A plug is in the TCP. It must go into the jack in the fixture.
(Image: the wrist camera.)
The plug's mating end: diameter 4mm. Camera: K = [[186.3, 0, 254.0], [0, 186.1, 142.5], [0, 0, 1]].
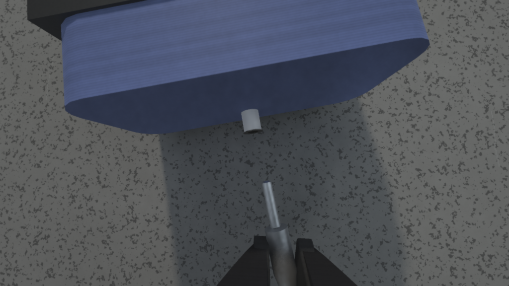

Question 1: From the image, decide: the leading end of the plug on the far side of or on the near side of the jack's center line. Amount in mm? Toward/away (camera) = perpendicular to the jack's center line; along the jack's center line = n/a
Hard to tell from this view: probably between 8.0 mm to the near side and 2.0 mm to the far side. I'd look again from closer, or from another side.

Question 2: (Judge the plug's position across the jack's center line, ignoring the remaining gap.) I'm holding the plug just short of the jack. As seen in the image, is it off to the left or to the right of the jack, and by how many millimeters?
To the right, 1.8 mm

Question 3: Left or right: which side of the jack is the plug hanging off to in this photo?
right

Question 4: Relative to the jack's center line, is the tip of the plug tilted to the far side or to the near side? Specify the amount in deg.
0.7° to the near side

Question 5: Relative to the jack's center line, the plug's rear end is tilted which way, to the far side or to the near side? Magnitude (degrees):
0.7° to the far side
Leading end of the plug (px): (266, 180)
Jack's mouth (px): (253, 131)
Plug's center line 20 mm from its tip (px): (277, 233)
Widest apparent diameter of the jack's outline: 10 px
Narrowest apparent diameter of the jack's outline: 2 px
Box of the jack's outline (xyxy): [247, 130, 258, 133]
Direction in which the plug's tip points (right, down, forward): [-0.20, -0.97, 0.11]
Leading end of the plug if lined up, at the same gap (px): (261, 181)
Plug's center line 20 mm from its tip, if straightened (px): (275, 233)
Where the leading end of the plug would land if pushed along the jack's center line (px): (257, 130)
